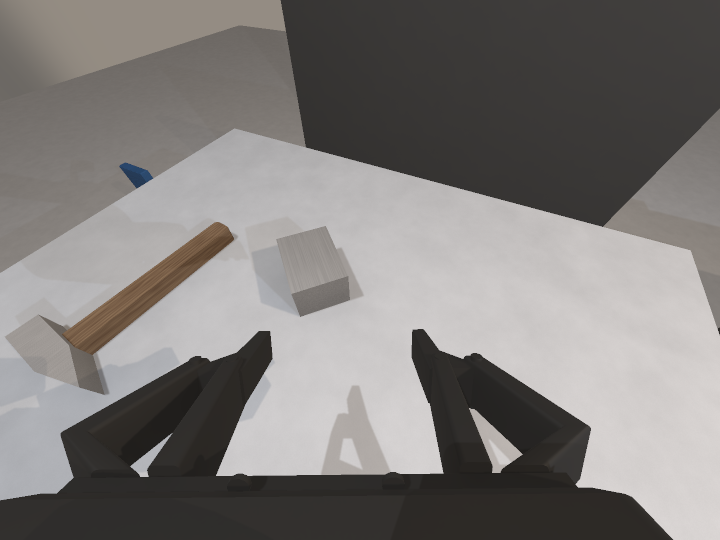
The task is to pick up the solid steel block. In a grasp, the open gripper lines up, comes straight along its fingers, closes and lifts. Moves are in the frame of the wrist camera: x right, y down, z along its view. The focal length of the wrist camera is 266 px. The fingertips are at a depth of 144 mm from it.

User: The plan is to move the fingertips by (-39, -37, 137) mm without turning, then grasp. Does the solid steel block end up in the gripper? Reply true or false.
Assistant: false
